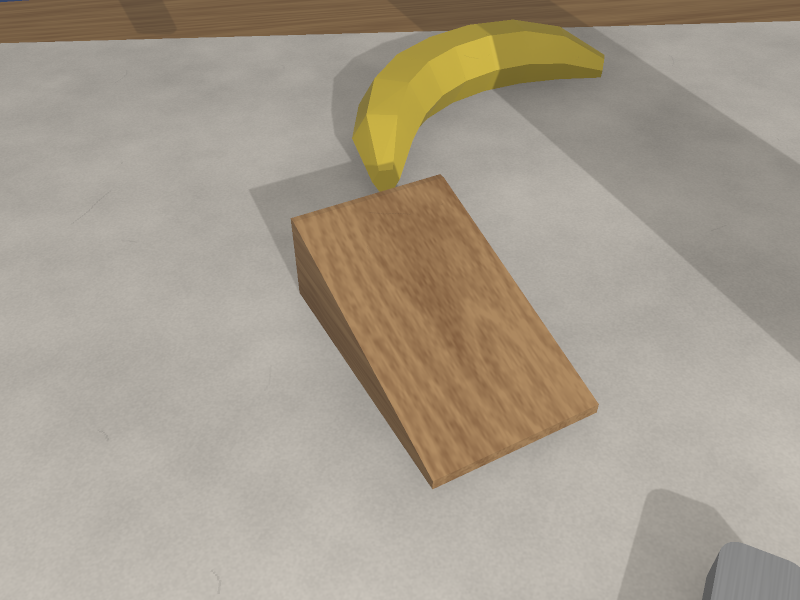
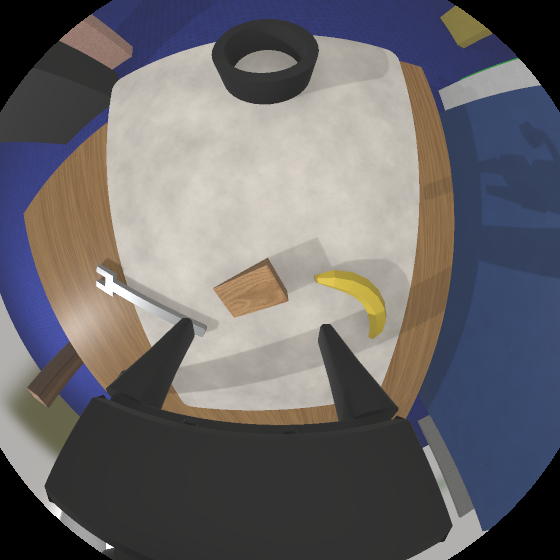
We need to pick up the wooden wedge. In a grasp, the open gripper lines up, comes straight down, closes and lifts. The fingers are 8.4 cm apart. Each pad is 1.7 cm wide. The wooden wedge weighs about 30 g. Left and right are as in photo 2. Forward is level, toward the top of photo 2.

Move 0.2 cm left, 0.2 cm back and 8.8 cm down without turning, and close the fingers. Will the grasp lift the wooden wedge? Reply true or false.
false

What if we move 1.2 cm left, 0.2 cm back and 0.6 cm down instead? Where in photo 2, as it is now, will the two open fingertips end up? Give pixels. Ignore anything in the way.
(182, 324) and (299, 330)

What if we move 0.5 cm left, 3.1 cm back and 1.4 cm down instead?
(201, 348) and (305, 353)

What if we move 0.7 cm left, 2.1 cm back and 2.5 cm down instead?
(200, 330) and (302, 335)

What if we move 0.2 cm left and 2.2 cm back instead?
(197, 352) and (312, 357)

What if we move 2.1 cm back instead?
(199, 350) and (315, 355)

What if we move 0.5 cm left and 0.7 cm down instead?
(190, 322) and (310, 328)

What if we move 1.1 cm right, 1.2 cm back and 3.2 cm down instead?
(221, 317) and (323, 321)

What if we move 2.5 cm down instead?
(204, 309) and (312, 313)
